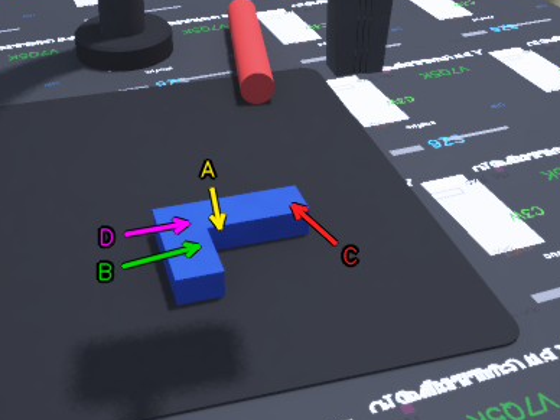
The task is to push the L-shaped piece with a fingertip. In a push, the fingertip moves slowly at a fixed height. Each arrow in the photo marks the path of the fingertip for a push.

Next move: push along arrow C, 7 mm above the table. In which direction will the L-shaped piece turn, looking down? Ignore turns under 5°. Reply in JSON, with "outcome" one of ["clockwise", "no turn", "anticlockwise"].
{"outcome": "anticlockwise"}
